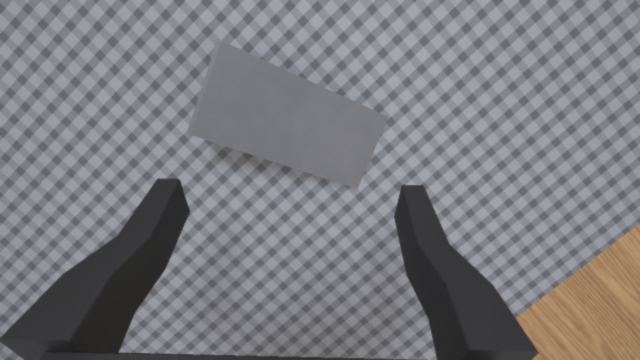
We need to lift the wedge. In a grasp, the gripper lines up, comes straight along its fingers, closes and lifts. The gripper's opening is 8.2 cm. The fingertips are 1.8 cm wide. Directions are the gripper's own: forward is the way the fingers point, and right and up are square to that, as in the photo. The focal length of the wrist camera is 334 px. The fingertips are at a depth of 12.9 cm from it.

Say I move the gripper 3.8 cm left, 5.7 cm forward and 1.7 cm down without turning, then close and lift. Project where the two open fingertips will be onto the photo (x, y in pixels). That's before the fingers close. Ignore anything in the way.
[156, 145] and [305, 149]

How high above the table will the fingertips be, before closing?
1.6 cm

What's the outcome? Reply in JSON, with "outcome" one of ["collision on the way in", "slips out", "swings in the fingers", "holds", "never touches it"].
{"outcome": "collision on the way in"}
